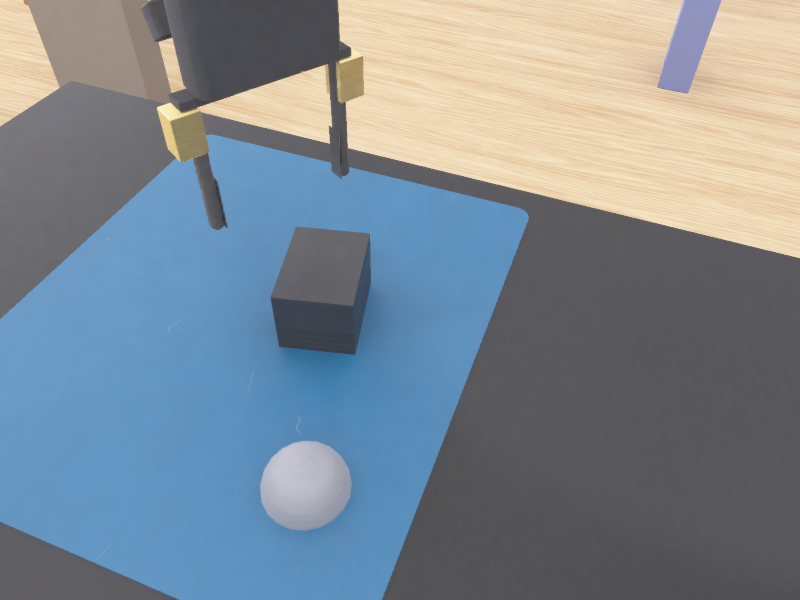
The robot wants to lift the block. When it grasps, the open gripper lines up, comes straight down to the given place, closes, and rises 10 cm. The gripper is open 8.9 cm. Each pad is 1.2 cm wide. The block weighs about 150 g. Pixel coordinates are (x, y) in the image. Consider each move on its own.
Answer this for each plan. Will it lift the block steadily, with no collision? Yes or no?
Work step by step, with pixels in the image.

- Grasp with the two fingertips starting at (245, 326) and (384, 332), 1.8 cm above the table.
Way in: clear.
The fingers overlap it by 2.9 cm from their tips.
Width at the pads: 5.1 cm
Once gripped, the pads press on it head-on.
Weight: about 150 g
Center of mass: (325, 289), 3.2 cm horizontally from the middle of where it's gripped
The pads can hold that.
Answer: Yes

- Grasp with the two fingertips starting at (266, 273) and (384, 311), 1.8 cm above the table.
Way in: clear.
The fingers overlap it by 2.9 cm from their tips.
Width at the pads: 5.5 cm
Once gripped, the pads press on it about 15° from head-on.
Weight: about 150 g
Center of mass: (325, 289), 0.2 cm horizontally from the middle of where it's gripped
The pads can hold that.
Answer: Yes

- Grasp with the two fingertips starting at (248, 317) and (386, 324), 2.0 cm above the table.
Way in: clear.
The fingers overlap it by 2.6 cm from their tips.
Width at the pads: 5.1 cm
Once gripped, the pads press on it about 5° from head-on.
Weight: about 150 g
Center of mass: (325, 289), 2.6 cm horizontally from the middle of where it's gripped
The pads can hold that.
Answer: Yes

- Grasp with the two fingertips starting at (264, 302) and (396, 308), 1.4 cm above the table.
Way in: clear.
The fingers overlap it by 3.3 cm from their tips.
Width at the pads: 5.1 cm
Once gripped, the pads press on it head-on.
Weight: about 150 g
Center of mass: (325, 289), 0.5 cm horizontally from the middle of where it's gripped
The pads can hold that.
Answer: Yes

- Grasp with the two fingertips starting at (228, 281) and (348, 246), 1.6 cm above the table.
Way in: clear.
The fingers overlap it by 3.1 cm from their tips.
They meet a corner or a slope.
That's too steep for friction to hold.
Answer: No

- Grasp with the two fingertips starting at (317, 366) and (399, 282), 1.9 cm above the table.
Way in: clear.
The fingers overlap it by 2.7 cm from their tips.
They meet a corner or a slope.
That's too steep for friction to hold.
Answer: No

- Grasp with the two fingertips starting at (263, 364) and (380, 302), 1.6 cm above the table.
Way in: clear.
The fingers overlap it by 3.1 cm from their tips.
They meet a corner or a slope.
That's too steep for friction to hold.
Answer: No

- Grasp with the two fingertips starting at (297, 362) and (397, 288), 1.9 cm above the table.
Way in: clear.
The fingers overlap it by 2.8 cm from their tips.
They meet a corner or a slope.
That's too steep for friction to hold.
Answer: No
